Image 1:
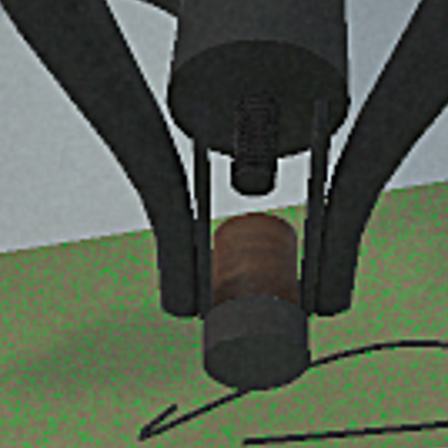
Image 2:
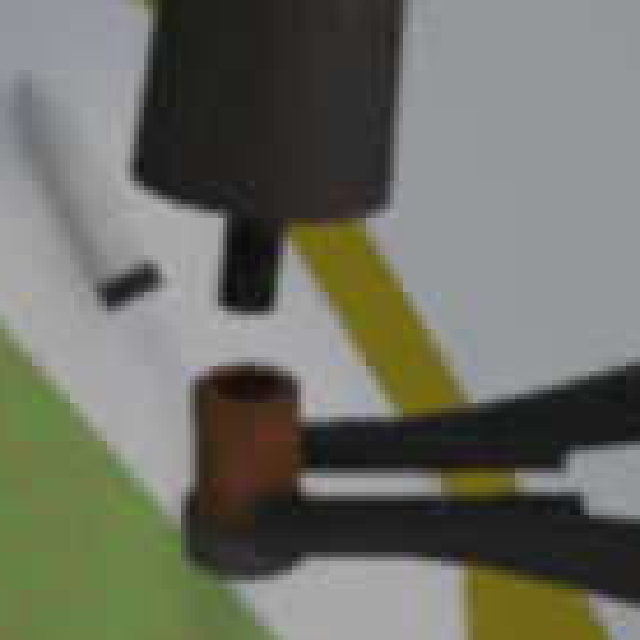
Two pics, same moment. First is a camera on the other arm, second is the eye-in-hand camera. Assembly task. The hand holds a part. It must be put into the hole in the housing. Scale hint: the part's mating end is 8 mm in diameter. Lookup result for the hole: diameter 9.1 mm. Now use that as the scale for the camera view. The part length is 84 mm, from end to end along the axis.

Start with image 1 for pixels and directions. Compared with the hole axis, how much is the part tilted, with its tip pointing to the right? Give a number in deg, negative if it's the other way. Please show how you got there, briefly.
Tip at [253, 185]
30 mm back along its center line: [261, 34]
If it were straight, that would be at [251, 48]
The difference has a component of 10.3 px to the right
At about 5.66 px/mm, that's 10.3 / 5.66 = 1.8 mm
Its tail end leans asin(1.8 / 30) = 3° that way, so its tip points to the left
Answer: -3
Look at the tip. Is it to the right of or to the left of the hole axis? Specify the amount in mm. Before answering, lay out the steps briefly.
Tip at [253, 185], hole at [254, 238]
Gap along the axis ≈ 11.1 mm
Pushed straight in, it lands at [253, 239]
Its miss has a component of 0.6 px to the left
Scale that way ≈ 6.03 px/mm
Offset = 0.6 / 6.03 = 0.1 mm
Answer: left, 0.1 mm
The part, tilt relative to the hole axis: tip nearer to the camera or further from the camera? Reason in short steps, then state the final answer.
Tip at [253, 185]
30 mm back along its center line: [261, 34]
If it were straight, that would be at [251, 48]
The difference has a component of 14.4 px nearer to the camera
At about 4.44 px/mm, that's 14.4 / 4.44 = 3.2 mm
Its tail end leans asin(3.2 / 30) = 6° that way, so its tip points further from the camera
Answer: further
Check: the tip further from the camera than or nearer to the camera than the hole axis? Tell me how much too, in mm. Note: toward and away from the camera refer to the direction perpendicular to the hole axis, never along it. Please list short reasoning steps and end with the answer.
Image 1: tip at [253, 185], hole at [254, 238]
Image 2: tip at [245, 305], hole at [246, 385]
Let g be the gap along the axis, d the offset away from image 1's camera, and s the offset to the right in image 1
s ≈ -0.1 mm
In image 1 it looks 8.7 mm out along the axis: 0.79 g - 0.61 d = 8.7
In image 2 it looks -0.1 mm across the axis (right is positive): -1.0 d + 0.08 s = -0.1
Solving: g = 11.1 mm, d = 0.1 mm
Answer: further, 0.1 mm
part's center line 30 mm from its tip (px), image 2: [273, 67]
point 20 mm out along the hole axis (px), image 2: [245, 237]
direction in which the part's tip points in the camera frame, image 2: [-0.09, 0.92, 0.38]
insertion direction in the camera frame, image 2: [0.02, 0.91, 0.42]
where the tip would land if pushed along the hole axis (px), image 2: [245, 385]
